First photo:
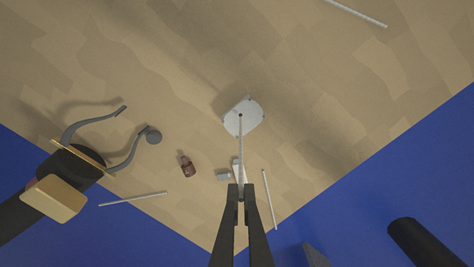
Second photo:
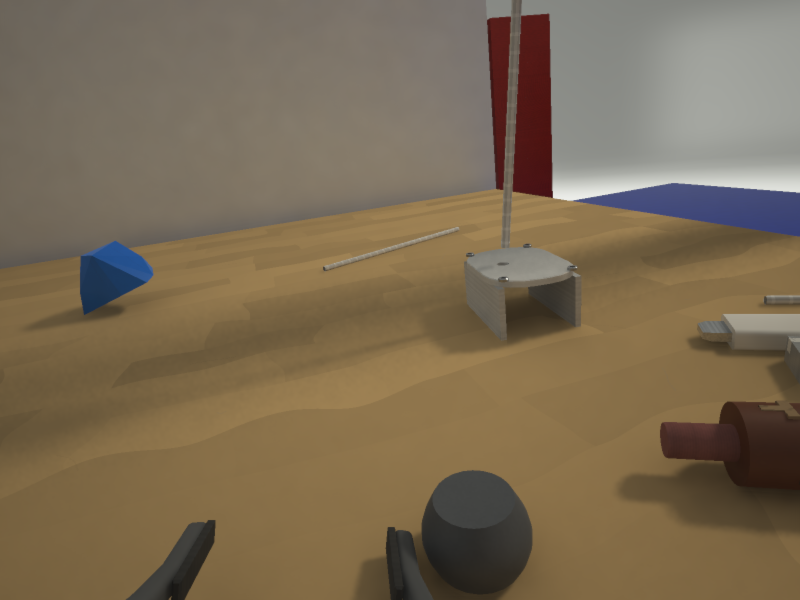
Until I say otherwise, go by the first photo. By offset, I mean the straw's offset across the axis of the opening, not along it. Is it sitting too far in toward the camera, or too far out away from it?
Too far out away from it
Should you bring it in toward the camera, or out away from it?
In toward the camera
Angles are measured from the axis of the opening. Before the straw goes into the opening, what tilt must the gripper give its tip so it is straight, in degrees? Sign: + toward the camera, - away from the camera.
-6°
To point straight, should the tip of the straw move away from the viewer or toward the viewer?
away
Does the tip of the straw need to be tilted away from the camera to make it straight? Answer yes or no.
yes
